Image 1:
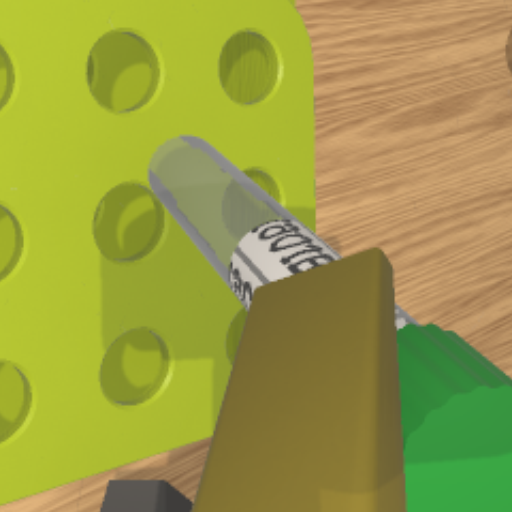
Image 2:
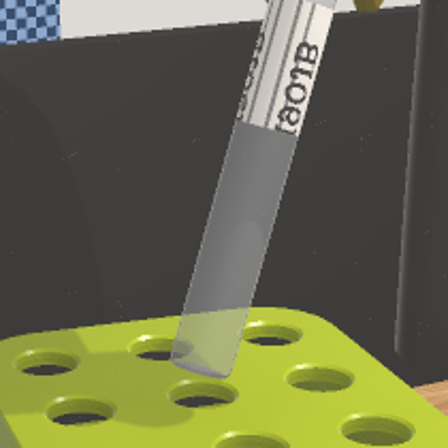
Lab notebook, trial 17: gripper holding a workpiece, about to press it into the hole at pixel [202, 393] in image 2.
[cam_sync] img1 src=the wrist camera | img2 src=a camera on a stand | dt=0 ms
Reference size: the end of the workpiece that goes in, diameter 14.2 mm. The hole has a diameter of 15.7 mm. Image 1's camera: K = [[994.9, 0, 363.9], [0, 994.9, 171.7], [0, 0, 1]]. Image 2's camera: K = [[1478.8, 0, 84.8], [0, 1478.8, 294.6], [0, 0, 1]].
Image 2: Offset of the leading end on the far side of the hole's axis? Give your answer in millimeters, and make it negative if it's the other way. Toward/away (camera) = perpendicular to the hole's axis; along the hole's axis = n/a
-12.4
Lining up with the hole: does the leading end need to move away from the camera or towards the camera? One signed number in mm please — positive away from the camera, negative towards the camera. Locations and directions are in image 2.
12.4
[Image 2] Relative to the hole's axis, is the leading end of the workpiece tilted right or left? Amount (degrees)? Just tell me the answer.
15 deg left
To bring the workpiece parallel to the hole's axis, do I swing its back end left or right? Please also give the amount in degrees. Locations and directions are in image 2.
15 deg left
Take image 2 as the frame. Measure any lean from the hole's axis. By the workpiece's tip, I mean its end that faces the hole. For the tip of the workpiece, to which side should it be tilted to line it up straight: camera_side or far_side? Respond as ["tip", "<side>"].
["tip", "far_side"]
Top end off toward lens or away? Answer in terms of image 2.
away
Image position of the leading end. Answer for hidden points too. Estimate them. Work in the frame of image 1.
(183, 170)
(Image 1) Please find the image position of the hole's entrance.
(132, 223)
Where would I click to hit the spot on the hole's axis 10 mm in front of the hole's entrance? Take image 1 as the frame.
(158, 230)
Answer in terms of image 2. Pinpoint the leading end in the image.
(199, 369)
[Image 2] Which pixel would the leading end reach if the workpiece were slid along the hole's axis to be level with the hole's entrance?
(198, 415)
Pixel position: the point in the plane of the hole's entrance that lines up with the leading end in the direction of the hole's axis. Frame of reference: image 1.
(152, 164)
